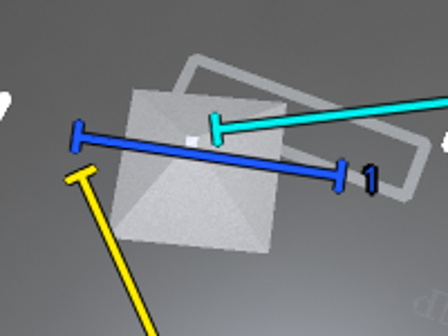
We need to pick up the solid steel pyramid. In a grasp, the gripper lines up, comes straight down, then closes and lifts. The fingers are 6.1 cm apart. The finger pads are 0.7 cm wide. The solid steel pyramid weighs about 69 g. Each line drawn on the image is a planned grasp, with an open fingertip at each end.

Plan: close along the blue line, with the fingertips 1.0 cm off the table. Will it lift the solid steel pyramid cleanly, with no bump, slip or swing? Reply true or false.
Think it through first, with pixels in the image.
Open fingertips: (77, 136) and (340, 176)
Way in: clear.
The fingers overlap it by 0.7 cm from their tips.
They meet a corner or a slope.
That's too steep for friction to hold.
Answer: false
